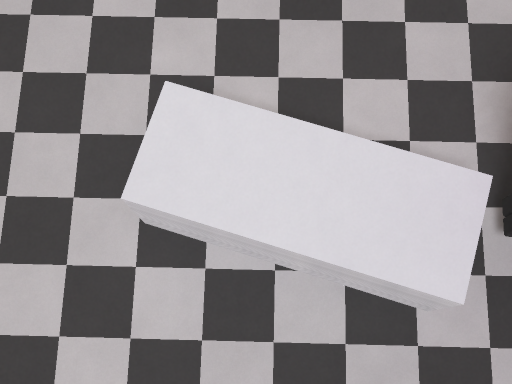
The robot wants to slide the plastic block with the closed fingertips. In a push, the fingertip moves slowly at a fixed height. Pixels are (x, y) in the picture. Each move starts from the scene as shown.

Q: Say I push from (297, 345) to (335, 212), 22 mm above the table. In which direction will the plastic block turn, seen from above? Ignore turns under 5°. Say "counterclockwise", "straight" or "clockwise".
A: counterclockwise

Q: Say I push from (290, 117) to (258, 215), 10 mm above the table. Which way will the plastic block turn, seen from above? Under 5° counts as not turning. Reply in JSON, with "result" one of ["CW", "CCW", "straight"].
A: {"result": "CCW"}

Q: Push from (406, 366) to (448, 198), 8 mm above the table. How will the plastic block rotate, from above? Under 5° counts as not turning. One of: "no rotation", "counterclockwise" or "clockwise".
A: counterclockwise

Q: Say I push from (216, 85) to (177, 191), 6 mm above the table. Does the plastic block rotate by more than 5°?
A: Yes

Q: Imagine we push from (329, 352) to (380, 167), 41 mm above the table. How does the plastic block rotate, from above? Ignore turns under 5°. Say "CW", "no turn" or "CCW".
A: CCW
